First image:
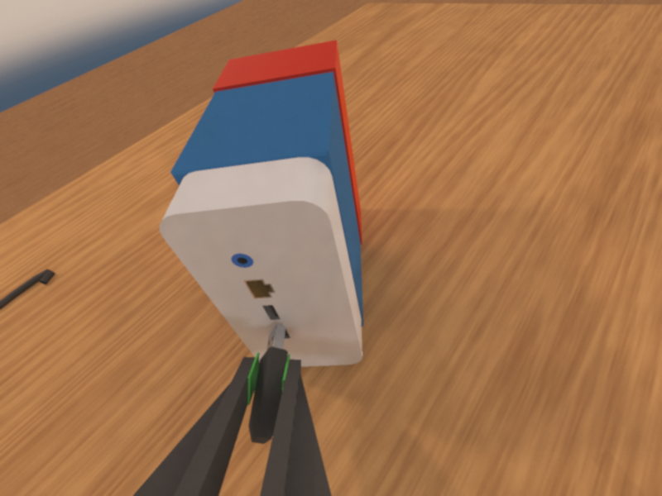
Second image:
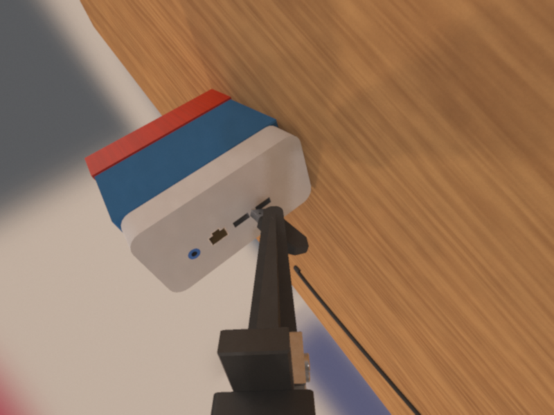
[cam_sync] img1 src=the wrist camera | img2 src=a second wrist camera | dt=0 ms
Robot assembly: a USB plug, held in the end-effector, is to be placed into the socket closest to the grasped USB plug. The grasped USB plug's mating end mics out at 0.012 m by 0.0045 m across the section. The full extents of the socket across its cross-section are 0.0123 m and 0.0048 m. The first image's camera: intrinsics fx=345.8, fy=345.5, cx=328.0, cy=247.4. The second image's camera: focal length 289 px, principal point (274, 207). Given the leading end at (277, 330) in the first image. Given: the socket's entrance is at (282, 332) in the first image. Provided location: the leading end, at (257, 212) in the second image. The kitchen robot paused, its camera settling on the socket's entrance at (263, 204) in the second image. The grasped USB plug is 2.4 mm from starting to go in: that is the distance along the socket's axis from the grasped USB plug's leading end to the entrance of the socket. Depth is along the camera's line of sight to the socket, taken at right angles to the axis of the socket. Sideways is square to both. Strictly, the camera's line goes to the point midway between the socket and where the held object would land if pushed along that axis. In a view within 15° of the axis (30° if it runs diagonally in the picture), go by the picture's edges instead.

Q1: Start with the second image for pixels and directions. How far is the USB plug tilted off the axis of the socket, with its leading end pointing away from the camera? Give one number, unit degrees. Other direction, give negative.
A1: 0
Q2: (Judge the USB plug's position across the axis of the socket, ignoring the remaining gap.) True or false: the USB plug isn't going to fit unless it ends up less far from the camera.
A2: False
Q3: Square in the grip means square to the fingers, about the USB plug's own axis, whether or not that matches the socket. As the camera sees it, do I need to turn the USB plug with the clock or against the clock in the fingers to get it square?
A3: against
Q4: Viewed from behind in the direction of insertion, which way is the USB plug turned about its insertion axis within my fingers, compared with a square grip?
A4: Clockwise
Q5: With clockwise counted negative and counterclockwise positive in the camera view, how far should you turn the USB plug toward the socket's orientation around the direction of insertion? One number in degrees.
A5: +35°
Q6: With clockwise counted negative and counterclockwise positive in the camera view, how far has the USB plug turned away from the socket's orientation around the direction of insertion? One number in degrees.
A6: -35°
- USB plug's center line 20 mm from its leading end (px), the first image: (271, 372)
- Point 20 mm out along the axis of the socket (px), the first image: (277, 373)
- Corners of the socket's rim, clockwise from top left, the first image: (274, 326), (284, 325), (290, 338), (281, 338)
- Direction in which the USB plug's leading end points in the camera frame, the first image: [0.03, -0.75, 0.66]
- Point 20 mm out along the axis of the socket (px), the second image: (280, 218)
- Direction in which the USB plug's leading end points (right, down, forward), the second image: [-0.57, -0.46, 0.68]
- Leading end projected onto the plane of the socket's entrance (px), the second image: (256, 210)
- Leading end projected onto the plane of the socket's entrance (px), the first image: (277, 326)
